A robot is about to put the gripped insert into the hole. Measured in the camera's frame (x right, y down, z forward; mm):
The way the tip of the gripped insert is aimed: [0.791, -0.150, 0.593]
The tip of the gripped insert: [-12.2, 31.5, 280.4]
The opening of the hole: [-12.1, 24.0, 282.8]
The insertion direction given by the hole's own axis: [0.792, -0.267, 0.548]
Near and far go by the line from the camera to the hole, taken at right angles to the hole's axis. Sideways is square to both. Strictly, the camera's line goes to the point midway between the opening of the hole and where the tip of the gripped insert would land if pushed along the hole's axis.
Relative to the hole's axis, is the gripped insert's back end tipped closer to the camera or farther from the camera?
closer
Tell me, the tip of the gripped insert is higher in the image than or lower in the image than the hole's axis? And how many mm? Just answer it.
7.1 mm lower
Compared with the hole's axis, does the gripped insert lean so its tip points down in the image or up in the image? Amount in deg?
6° down
